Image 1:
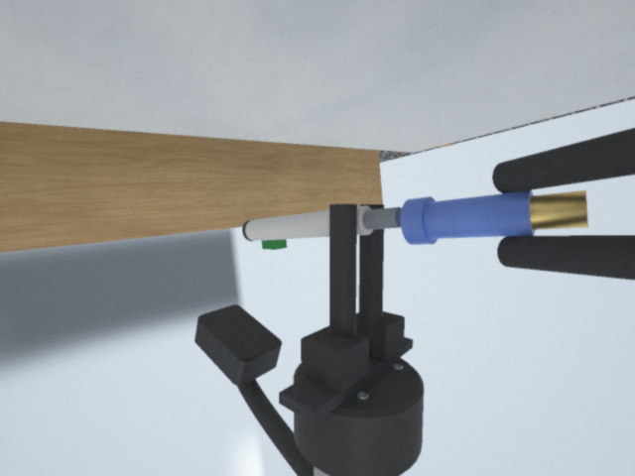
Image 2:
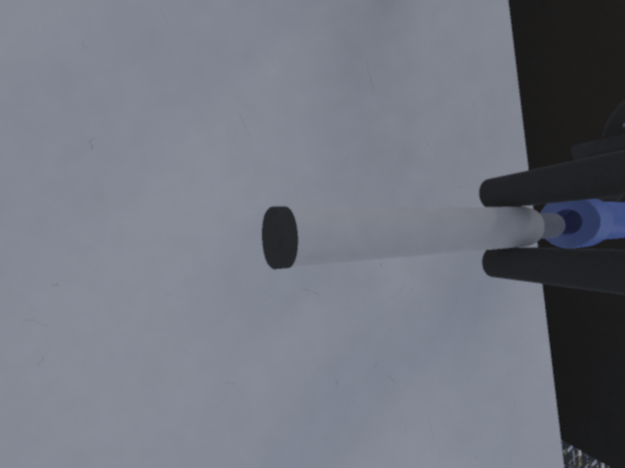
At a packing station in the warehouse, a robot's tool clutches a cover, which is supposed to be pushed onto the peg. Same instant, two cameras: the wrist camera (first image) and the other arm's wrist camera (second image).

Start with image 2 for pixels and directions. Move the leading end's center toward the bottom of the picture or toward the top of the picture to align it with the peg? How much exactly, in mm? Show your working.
Leading end at (566, 221), peg at (550, 225)
Gap along the axis ≈ 5.6 mm
Pushed straight on, it lands at (558, 222)
Its miss has a component of 2.8 px toward the top of the picture
Scale that way ≈ 2.66 px/mm
Offset = 2.8 / 2.66 = 1.1 mm
=> 1.1 mm down
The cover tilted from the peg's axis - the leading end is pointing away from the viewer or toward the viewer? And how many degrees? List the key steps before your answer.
Leading end at (566, 221)
30 mm back along its center line: (607, 220)
If it were straight, that would be at (606, 220)
The difference has a component of 0.2 px toward the viewer
At about 3.07 px/mm, that's 0.2 / 3.07 = 0.1 mm
Its back end leans asin(0.1 / 30) = 0° that way
=> 0°
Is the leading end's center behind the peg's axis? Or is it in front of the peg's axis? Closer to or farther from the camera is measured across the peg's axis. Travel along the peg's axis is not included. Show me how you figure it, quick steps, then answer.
Image 2: leading end at (566, 221), peg at (550, 225)
Image 1: leading end at (410, 222), peg at (399, 217)
Let g be the gap along the axis, d the offset away from image 2's camera, and s the offset downward in image 2
s ≈ -1.1 mm
In image 2 it looks 4.8 mm out along the axis: 0.46 g - 0.89 d - 0.01 s = 4.8
In image 1 it looks 4.5 mm out along the axis: 0.89 g + 0.01 d + 0.45 s = 4.5
Solving: g = 5.6 mm, d = -2.5 mm
=> In front
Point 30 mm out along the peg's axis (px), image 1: (471, 210)
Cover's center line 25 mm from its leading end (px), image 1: (472, 217)
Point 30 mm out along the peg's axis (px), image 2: (592, 223)
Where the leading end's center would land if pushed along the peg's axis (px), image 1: (398, 222)
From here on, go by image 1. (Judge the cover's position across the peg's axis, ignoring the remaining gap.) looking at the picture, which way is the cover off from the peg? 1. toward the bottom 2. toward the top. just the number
1
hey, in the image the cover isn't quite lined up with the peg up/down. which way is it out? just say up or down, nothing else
down
